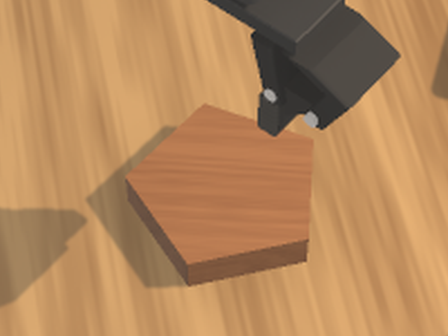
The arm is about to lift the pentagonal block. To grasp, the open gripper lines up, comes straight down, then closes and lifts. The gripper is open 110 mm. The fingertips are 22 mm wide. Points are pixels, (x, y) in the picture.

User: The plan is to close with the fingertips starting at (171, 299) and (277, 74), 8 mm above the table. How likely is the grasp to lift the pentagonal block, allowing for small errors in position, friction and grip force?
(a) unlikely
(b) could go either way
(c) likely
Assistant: c
